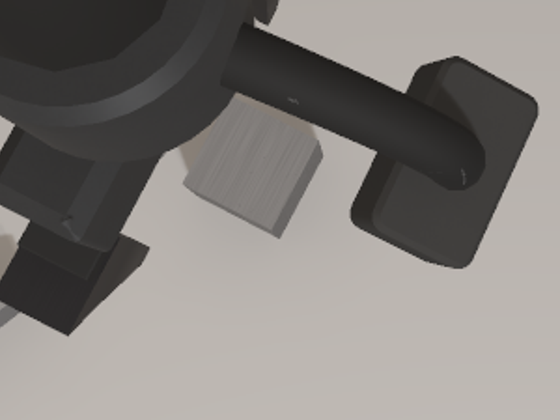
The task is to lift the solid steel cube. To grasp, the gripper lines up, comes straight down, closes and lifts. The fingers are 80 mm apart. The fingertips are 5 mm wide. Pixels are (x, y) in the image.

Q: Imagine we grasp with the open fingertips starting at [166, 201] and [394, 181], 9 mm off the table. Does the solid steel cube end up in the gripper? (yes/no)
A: yes
